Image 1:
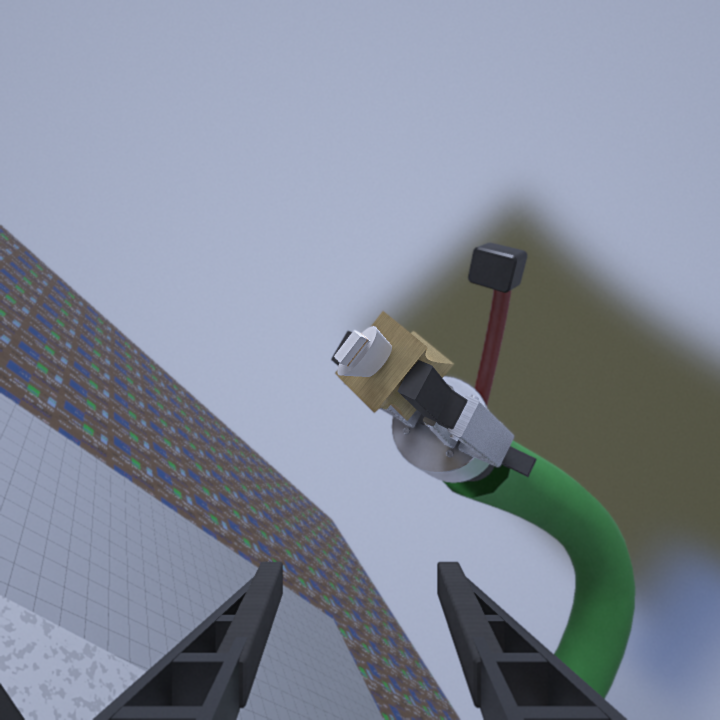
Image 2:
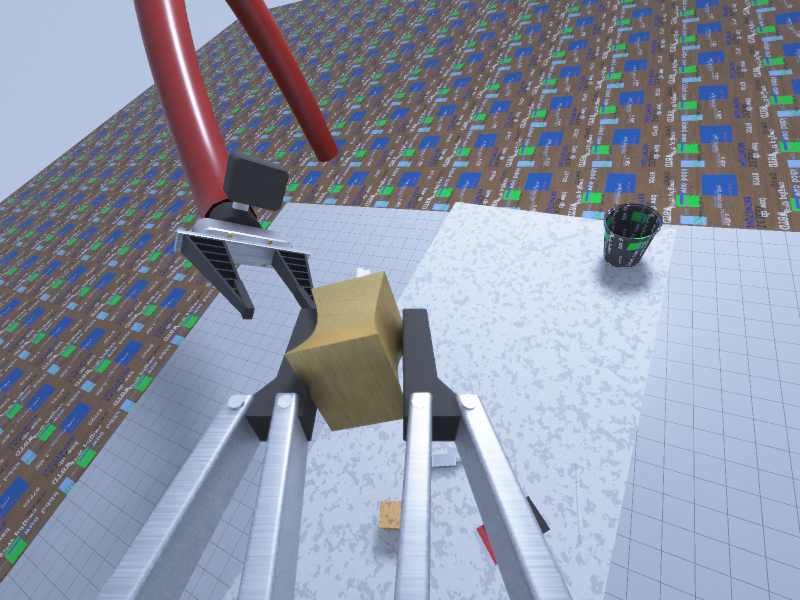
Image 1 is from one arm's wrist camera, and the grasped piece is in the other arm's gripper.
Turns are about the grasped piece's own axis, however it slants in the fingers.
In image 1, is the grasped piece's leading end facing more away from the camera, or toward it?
Toward
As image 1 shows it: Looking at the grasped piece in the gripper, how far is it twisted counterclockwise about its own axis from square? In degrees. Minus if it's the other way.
-16
